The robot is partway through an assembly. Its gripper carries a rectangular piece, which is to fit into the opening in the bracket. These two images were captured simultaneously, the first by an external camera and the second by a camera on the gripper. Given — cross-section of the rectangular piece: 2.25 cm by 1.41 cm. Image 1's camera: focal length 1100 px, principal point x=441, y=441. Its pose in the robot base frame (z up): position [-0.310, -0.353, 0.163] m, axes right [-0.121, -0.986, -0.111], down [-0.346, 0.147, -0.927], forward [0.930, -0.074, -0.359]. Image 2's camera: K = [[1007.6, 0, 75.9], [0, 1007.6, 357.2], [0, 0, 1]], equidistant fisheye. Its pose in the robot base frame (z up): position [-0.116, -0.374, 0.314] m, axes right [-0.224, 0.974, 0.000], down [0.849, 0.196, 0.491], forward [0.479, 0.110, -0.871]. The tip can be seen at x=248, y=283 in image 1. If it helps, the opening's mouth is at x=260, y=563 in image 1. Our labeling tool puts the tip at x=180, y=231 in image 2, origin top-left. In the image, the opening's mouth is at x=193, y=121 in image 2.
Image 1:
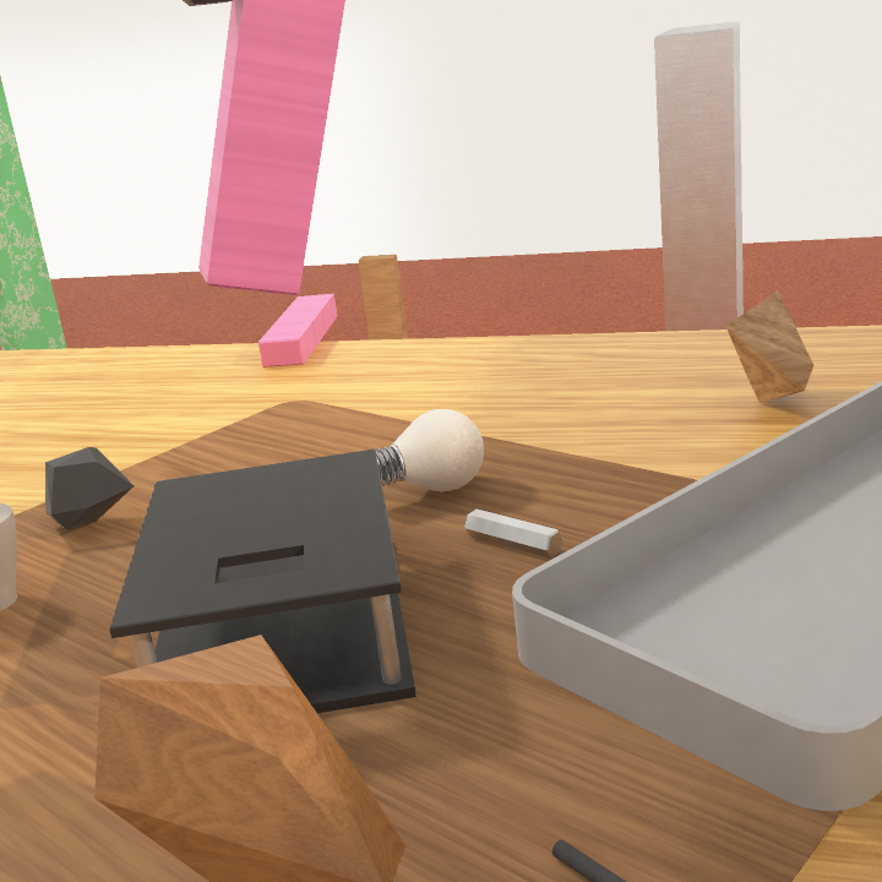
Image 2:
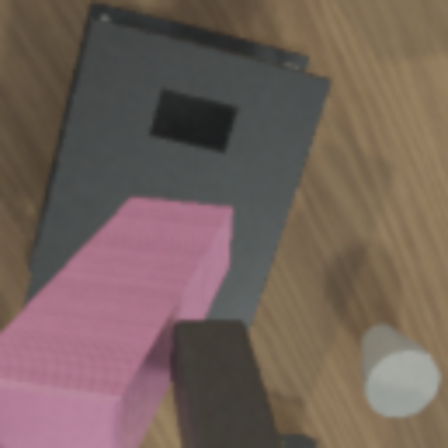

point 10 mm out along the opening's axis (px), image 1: x=253, y=529
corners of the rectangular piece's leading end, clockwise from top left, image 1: x=201, y=272, x=284, y=282, x=294, y=295, x=209, y=285
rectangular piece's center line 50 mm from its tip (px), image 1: x=277, y=74
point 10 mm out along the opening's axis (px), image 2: x=197, y=131
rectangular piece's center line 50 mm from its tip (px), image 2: x=125, y=311
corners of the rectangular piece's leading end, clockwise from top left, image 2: x=136, y=200, x=228, y=209, x=225, y=263, x=134, y=253
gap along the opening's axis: 72.6 mm
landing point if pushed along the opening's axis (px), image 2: x=157, y=137
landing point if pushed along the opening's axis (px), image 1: x=294, y=546
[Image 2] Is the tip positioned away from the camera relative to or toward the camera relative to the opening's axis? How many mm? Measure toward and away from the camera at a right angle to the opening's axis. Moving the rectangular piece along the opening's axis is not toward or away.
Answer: away, 1.2 mm
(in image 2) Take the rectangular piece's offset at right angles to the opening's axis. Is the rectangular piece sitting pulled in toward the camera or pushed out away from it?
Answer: Pushed out away from the camera, 1.2 mm.
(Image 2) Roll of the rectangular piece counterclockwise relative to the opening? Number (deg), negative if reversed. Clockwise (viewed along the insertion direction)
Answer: 13
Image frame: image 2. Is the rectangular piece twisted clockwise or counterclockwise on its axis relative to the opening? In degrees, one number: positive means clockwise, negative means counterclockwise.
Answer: -13
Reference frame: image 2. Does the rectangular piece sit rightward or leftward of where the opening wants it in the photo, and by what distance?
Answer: Leftward, 11.6 mm
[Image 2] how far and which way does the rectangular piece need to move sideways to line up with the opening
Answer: 11.6 mm right
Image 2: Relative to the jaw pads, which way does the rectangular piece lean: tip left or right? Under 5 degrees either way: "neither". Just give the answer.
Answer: right
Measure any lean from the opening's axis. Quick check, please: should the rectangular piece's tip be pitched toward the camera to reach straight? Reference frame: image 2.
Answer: Yes
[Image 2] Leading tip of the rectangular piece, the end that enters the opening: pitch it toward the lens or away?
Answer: Toward the lens
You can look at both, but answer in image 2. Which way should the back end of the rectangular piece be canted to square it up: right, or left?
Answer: It should be canted right.
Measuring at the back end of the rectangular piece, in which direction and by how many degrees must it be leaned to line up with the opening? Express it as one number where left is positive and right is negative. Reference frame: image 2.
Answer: -14°
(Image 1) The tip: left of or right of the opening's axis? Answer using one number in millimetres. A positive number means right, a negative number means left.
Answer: 9.8
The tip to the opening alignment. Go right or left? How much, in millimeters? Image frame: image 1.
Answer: left, 9.8 mm
